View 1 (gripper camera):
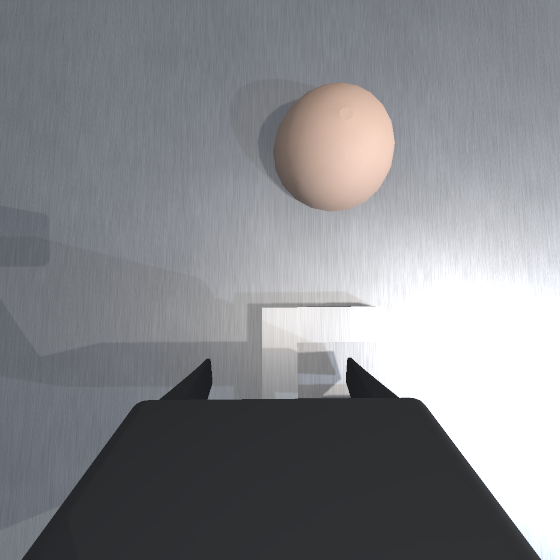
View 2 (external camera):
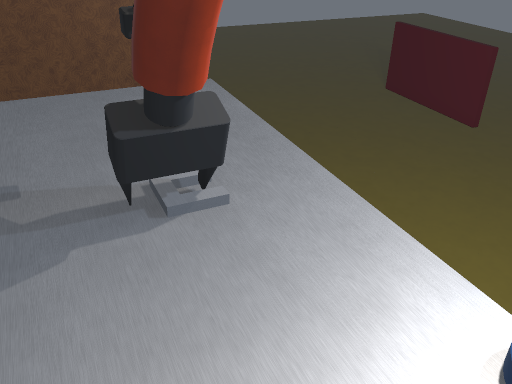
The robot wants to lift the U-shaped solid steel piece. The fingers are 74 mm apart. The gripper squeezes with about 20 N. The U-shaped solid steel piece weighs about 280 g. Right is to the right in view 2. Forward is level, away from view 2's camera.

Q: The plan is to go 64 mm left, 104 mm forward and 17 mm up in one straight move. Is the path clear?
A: No
